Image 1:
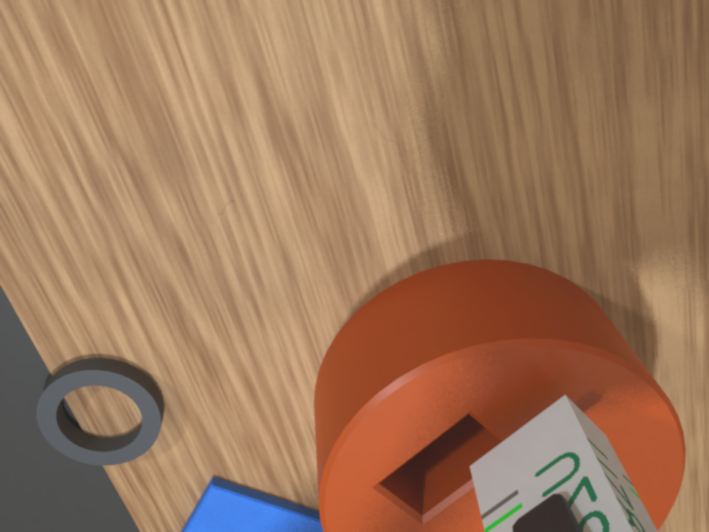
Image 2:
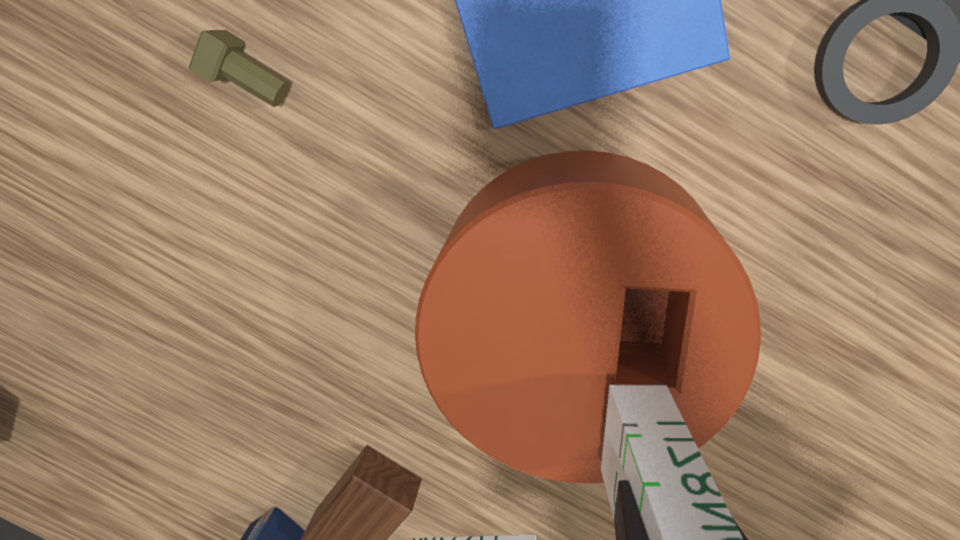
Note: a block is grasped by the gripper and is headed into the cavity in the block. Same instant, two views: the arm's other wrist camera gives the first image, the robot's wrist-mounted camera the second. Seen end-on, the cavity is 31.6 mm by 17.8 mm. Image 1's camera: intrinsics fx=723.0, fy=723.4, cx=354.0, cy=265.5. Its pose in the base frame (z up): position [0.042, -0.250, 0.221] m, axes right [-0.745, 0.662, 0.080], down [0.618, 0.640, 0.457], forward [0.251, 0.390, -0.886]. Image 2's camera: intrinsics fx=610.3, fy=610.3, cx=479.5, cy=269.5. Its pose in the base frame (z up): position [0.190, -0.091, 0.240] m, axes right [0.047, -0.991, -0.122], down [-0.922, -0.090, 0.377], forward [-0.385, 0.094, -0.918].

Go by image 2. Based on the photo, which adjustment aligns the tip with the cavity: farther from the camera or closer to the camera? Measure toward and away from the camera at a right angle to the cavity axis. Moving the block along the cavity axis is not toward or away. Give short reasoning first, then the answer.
Image 2: tip at (632, 428), cavity at (651, 341)
Image 1: tip at (537, 450), cavity at (445, 470)
Let g be the gap along the axis, d the offset away from image 2's camera, and s the offset to the right in image 2
s ≈ -10.7 mm
In image 2 it looks 23.0 mm out along the axis: 0.5 g + 0.87 d + 0.05 s = 23.0
In image 1 it looks 0.8 mm out along the axis: 0.7 g - 0.51 d - 0.5 s = 0.8
Solving: g = 9.3 mm, d = 21.7 mm
So: Closer
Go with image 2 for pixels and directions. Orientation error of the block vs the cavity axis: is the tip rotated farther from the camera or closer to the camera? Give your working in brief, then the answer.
If it were straight, the block would be seen about 37° from end-on
It's seen about 39° from end-on
Its rear end leans 39 - 37 = 2° farther from the camera, so its tip points closer to the camera
So: Closer
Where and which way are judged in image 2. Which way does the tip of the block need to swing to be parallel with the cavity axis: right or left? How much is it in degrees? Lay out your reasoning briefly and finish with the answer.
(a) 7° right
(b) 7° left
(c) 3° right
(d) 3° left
Tip at (632, 428)
30 mm back along its center line: (660, 504)
If it were straight, that would be at (645, 503)
The difference has a component of 14.0 px right
At about 4.15 px/mm, that's 14.0 / 4.15 = 3.4 mm
Its rear end leans asin(3.4 / 30) = 7° that way, so its tip points left
So: a
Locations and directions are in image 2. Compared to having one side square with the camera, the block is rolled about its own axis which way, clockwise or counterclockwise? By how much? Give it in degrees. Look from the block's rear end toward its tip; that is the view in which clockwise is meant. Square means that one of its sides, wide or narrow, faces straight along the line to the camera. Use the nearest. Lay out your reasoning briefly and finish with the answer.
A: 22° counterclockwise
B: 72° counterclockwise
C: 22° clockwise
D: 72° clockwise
Across its tip, its midline runs from (605, 428) to (660, 429)
Square to the camera, that would run from (606, 436) to (659, 420)
So it's rolled about 22° clockwise
So: C
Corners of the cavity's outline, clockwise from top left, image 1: (379, 487), (470, 417), (512, 453), (423, 519)
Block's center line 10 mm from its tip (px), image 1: (547, 477)
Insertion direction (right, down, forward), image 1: [-0.08, -0.46, 0.89]
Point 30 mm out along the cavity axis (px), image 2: (668, 401)
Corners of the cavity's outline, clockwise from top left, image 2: (626, 290), (691, 294), (676, 390), (615, 386)
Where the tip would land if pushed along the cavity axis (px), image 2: (629, 409)
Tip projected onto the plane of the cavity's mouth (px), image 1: (525, 425)
